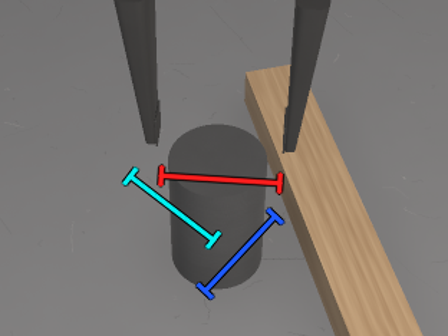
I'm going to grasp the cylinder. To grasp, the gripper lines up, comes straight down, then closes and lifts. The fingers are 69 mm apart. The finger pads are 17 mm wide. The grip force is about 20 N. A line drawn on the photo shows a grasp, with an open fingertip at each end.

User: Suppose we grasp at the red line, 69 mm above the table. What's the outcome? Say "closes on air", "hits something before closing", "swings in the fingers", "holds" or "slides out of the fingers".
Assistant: holds
